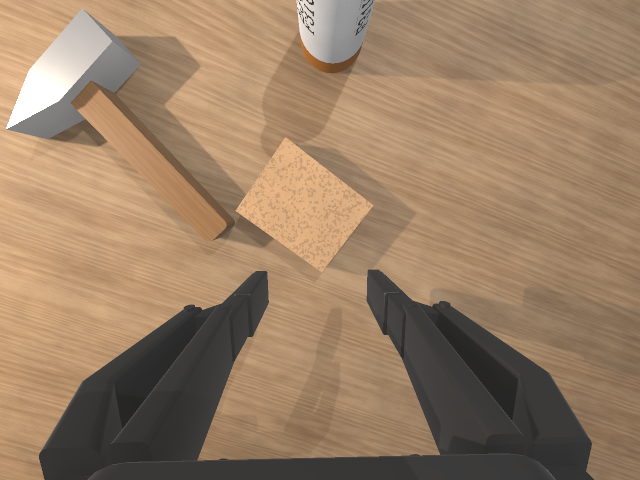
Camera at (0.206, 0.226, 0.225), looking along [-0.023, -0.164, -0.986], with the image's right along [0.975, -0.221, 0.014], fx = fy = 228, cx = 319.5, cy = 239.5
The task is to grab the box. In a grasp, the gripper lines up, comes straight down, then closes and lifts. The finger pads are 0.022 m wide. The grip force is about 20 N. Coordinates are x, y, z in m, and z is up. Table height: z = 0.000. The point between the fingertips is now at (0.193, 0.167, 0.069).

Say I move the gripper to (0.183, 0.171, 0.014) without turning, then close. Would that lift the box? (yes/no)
no

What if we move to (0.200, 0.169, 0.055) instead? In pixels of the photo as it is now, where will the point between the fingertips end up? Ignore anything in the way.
(325, 275)

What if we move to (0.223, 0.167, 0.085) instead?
(363, 285)

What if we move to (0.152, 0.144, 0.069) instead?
(270, 328)

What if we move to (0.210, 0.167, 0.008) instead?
(335, 260)
